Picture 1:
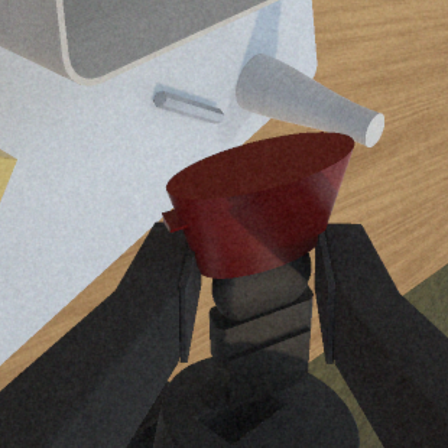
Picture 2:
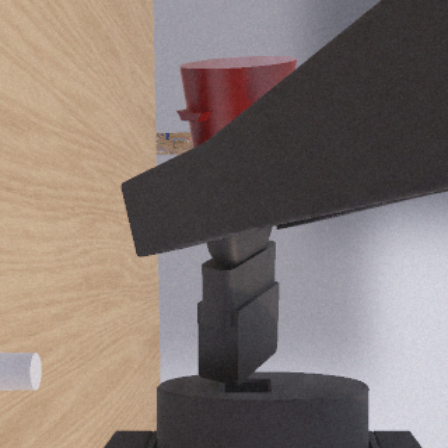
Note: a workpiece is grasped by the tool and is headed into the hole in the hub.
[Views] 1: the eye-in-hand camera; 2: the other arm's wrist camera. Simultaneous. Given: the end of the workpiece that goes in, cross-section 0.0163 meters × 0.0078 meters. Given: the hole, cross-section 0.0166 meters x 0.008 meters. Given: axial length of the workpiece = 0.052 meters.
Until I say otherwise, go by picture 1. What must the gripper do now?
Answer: Swing the workpiece's rear end 8° right and 18° away from the camera, pivoting on its tip. Twist it 25° counterclockwise, as seen from its rear end. Shift the workpiece 2.0 mm left and 5.9 mm toward the camera. Then slide it straight in.
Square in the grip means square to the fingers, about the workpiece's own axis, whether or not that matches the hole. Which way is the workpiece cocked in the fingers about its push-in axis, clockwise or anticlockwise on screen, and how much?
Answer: anticlockwise, 26°
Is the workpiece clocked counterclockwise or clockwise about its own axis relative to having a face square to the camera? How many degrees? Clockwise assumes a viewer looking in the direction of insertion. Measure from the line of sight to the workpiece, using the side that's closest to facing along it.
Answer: Counterclockwise, 26°
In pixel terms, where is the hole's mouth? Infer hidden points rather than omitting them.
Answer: x=242, y=410
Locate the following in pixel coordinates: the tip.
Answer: x=260, y=380
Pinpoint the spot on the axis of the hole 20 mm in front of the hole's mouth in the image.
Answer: x=264, y=317
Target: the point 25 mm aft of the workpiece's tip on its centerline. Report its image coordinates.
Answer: x=262, y=287
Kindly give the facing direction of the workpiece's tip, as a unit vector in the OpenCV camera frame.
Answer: [-0.02, 0.84, 0.54]
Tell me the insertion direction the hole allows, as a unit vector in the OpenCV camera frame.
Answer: [-0.21, 0.94, 0.28]
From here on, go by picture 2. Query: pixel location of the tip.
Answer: x=239, y=364
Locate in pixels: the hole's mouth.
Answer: x=245, y=385
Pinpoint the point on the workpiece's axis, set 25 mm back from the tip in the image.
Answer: x=240, y=232
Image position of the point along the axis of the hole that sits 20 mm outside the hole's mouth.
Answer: x=244, y=270
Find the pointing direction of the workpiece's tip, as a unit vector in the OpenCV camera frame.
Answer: [-0.02, 0.92, 0.40]
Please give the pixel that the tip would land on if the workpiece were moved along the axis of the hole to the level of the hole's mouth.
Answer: x=239, y=380
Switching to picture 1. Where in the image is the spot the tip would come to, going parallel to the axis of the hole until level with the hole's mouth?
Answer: x=257, y=393
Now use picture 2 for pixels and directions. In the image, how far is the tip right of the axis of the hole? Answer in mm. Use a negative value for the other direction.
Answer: -1.0
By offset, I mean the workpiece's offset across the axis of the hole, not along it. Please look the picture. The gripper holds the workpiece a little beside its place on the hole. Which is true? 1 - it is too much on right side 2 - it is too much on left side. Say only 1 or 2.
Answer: 2
